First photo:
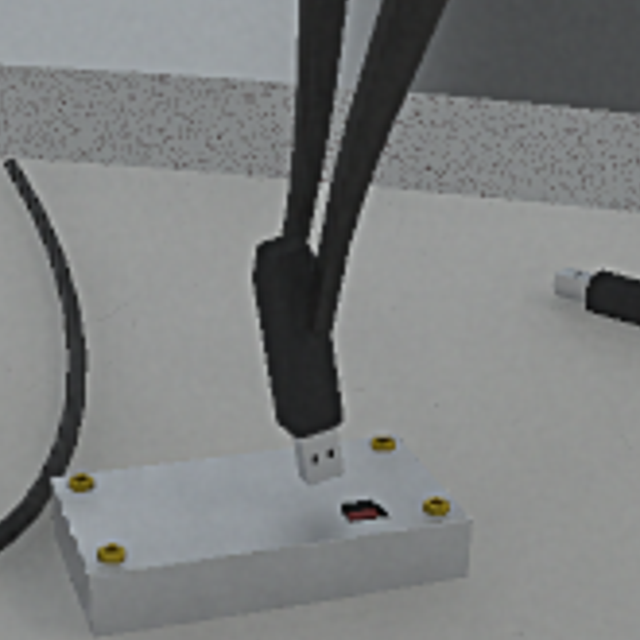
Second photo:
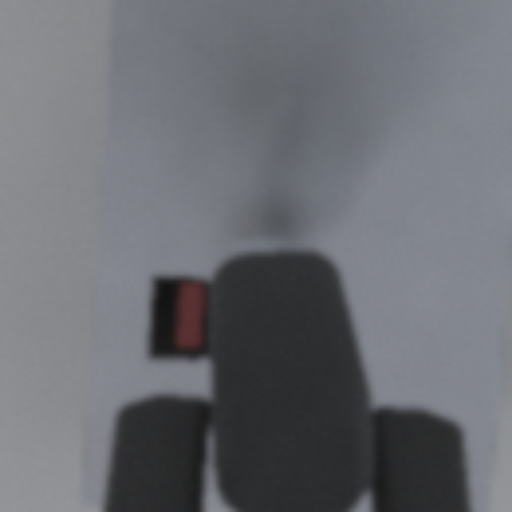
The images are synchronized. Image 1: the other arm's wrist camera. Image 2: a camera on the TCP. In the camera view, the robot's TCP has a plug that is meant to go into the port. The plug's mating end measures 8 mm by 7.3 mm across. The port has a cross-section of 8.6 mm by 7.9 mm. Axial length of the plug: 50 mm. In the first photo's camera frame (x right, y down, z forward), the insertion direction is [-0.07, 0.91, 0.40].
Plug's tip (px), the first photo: (319, 473)
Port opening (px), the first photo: (362, 510)
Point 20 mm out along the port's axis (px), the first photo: (366, 420)
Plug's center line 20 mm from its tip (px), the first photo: (304, 385)
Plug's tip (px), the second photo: (271, 280)
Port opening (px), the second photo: (190, 319)
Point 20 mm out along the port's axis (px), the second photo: (186, 423)
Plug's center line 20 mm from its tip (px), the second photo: (280, 343)
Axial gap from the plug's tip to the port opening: 5.6 mm
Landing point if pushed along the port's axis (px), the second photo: (270, 255)
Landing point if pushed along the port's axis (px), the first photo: (318, 498)

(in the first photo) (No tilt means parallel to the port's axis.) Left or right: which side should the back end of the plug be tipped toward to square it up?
Right

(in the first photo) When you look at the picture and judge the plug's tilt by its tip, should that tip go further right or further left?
The tip should go further left.

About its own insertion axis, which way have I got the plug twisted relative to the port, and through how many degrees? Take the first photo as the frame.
Counterclockwise, through 6 degrees.

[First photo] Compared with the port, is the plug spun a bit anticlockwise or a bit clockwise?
anticlockwise

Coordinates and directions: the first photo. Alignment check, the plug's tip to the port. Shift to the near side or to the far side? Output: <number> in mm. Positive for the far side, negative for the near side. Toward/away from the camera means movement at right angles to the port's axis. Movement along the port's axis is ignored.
-4.4

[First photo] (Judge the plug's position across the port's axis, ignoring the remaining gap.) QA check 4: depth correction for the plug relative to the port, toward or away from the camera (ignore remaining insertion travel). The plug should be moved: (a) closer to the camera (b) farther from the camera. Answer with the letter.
a

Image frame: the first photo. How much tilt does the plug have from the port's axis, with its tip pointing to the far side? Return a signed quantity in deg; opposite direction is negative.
3

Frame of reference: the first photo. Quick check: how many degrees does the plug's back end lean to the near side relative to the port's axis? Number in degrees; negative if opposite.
3
